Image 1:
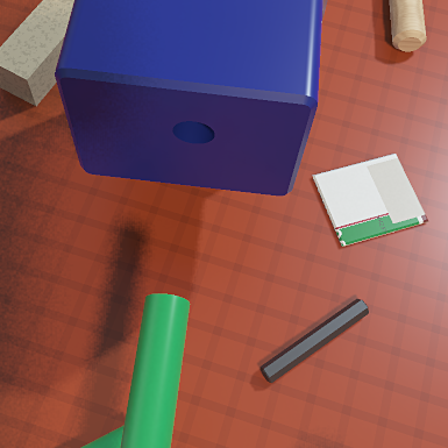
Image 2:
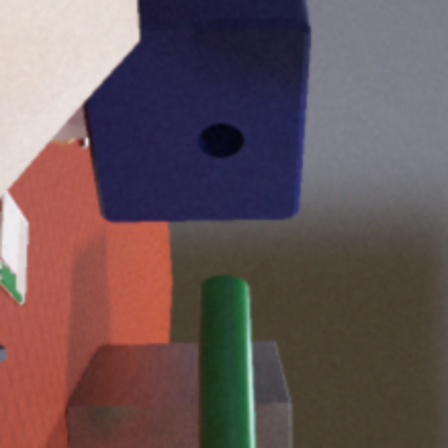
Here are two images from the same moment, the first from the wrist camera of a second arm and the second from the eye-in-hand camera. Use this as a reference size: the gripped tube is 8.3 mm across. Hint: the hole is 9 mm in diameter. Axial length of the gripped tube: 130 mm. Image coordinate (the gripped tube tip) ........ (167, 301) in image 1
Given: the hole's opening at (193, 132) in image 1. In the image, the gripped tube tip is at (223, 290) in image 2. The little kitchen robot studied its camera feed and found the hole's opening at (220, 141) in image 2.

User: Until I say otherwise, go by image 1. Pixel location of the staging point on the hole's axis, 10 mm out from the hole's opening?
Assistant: (187, 174)
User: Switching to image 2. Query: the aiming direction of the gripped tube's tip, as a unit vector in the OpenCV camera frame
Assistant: [-0.03, -0.77, 0.63]
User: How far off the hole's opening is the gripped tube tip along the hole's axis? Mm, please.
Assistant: 36.7 mm
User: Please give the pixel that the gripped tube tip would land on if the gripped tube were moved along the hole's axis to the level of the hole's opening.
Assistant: (220, 140)
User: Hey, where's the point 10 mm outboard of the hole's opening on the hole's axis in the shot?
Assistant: (221, 177)
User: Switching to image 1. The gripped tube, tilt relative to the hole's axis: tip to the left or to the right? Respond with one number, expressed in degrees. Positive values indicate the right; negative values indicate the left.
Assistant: 0
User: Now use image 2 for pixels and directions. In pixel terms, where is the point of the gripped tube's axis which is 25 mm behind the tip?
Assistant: (226, 423)
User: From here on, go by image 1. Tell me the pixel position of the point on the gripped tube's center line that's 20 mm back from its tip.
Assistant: (150, 413)
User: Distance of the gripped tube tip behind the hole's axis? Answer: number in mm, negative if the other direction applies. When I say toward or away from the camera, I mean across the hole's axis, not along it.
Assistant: 0.1
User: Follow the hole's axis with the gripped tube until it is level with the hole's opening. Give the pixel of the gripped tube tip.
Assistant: (192, 132)
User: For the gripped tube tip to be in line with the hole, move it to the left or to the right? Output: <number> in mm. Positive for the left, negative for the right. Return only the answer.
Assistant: -0.2
